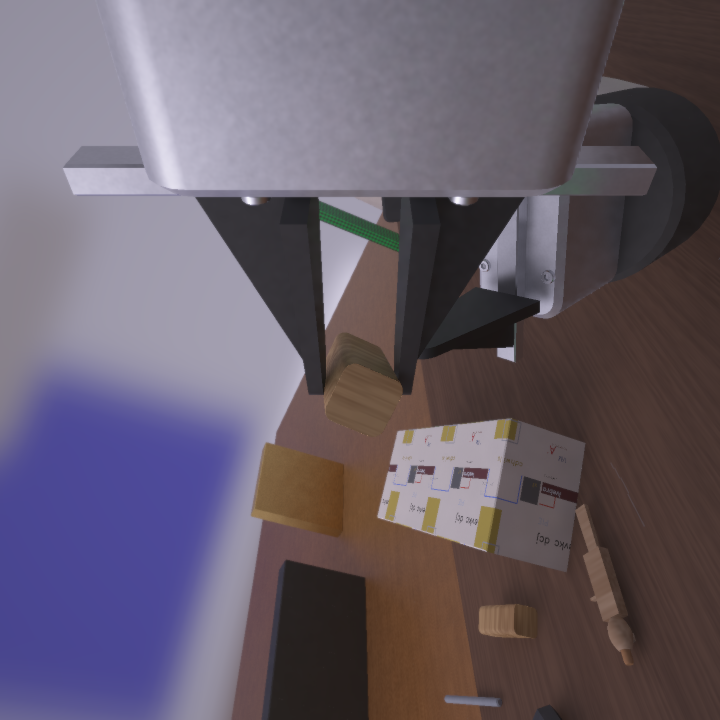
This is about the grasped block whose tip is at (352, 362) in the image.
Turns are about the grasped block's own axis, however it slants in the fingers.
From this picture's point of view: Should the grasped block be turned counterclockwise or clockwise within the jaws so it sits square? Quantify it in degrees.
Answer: 26° counterclockwise
